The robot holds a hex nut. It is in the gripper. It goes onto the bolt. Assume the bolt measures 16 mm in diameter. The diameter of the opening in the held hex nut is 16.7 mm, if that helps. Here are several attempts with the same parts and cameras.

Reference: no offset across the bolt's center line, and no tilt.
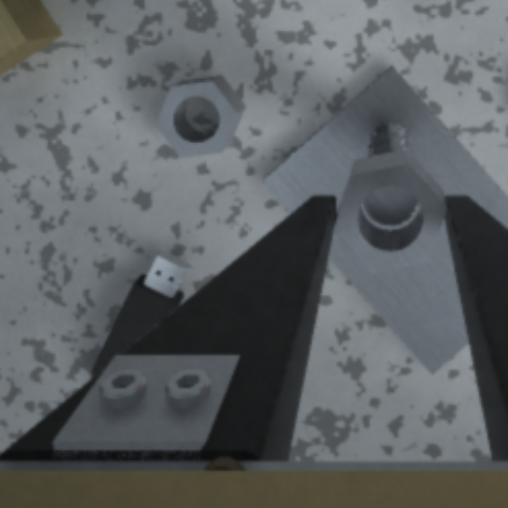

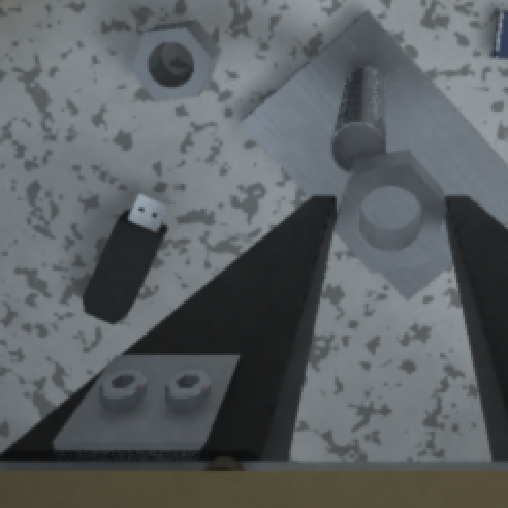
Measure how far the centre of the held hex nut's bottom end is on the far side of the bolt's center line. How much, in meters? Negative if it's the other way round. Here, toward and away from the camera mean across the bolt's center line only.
0.012
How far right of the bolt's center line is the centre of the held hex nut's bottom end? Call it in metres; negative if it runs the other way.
0.010

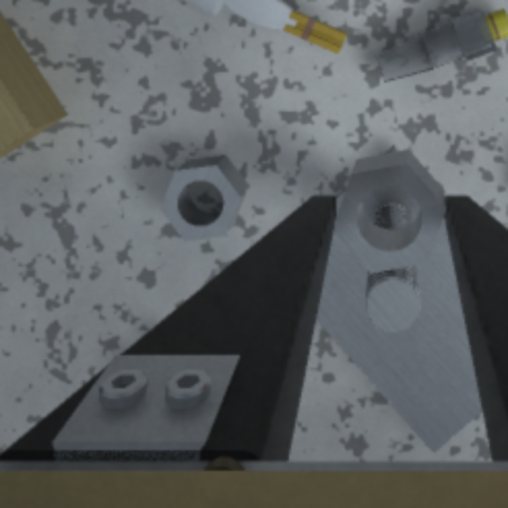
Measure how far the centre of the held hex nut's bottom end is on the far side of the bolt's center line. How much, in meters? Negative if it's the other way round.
-0.031
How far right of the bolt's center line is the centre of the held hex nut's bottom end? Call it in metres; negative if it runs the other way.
0.000

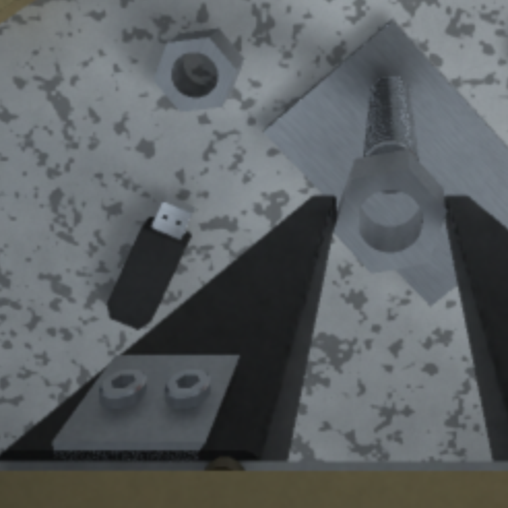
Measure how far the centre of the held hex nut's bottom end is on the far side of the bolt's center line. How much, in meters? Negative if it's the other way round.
0.008
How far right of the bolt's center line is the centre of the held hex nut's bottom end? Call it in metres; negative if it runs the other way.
0.000

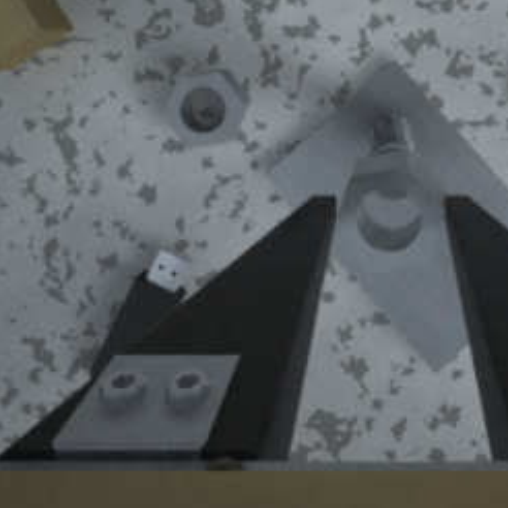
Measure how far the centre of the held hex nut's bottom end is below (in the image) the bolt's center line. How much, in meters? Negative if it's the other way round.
0.006
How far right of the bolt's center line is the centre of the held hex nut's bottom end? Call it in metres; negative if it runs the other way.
0.000

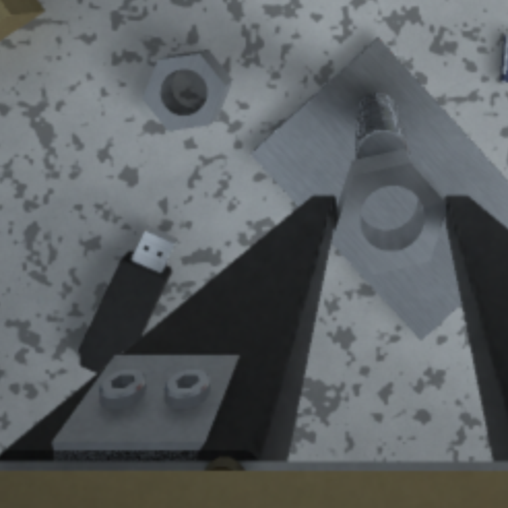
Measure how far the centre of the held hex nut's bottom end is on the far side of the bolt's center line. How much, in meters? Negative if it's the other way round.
0.011

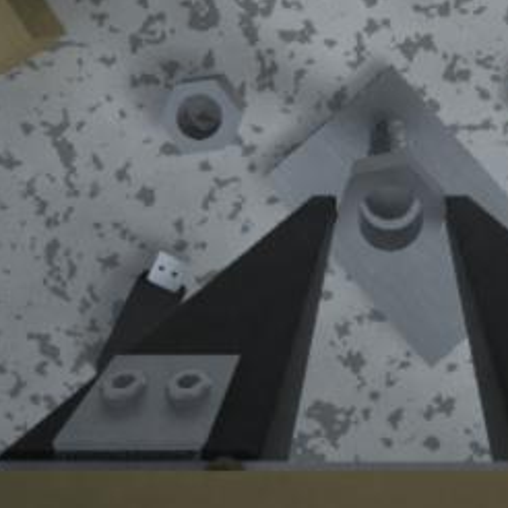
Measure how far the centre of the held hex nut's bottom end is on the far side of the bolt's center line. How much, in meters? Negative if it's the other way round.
0.000
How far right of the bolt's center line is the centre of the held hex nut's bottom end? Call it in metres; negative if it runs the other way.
0.000

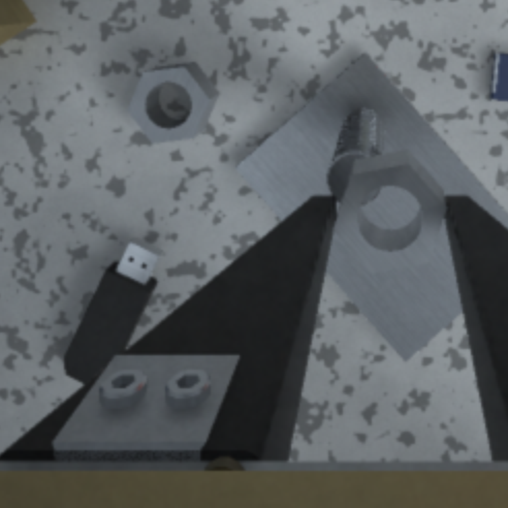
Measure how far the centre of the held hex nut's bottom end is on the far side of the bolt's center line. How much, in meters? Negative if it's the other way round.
0.004
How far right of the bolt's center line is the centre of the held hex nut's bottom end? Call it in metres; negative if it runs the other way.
0.010
